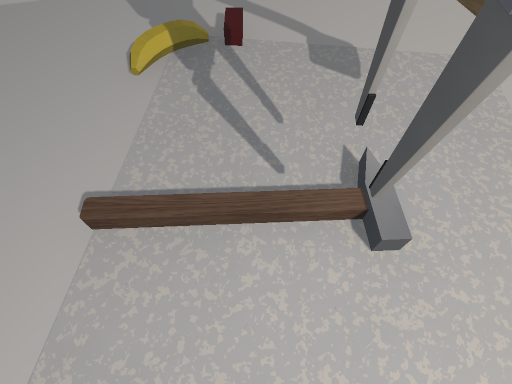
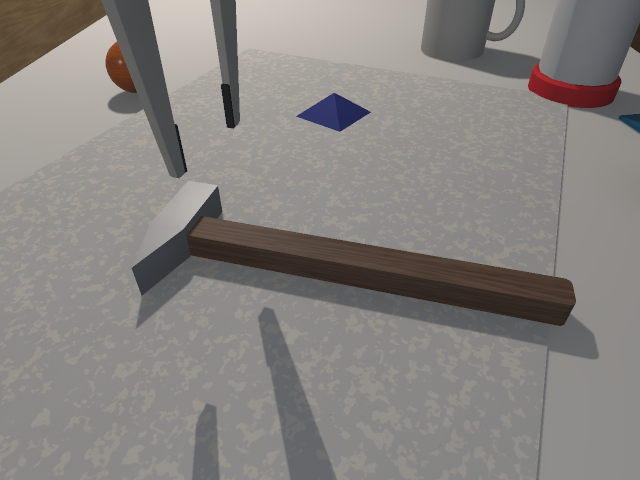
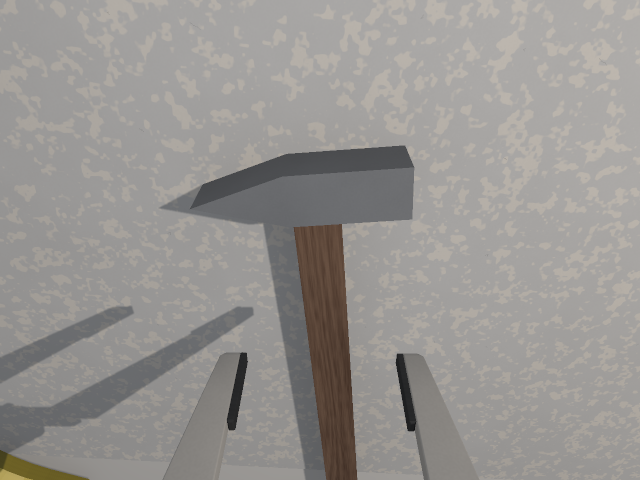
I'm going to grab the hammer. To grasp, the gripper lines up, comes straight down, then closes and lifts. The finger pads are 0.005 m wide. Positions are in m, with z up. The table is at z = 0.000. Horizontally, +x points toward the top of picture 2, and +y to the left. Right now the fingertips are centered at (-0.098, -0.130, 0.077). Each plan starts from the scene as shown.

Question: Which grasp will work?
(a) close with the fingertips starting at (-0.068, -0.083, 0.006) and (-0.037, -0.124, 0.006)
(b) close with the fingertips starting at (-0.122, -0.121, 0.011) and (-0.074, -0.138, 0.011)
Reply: (b)
